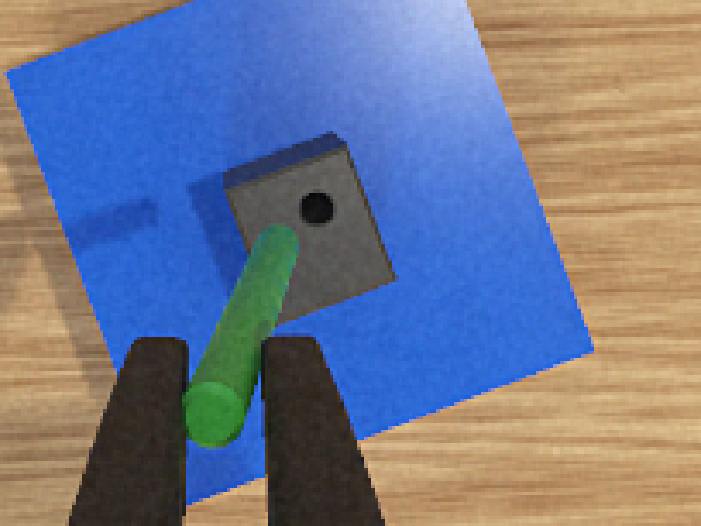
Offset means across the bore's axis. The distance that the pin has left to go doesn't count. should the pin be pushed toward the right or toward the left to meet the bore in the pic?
toward the right
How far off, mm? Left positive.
9.0 mm
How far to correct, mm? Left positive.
-9.0 mm
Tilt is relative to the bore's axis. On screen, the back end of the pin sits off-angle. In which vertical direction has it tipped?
Down
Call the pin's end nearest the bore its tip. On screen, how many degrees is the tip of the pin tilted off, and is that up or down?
3°, up
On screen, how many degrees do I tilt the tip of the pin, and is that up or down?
3°, down
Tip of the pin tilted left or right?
Right
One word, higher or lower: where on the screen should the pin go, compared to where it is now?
lower
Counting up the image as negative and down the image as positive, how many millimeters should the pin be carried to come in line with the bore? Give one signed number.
+2.9 mm
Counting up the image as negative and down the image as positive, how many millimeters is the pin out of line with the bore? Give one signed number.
-2.9 mm
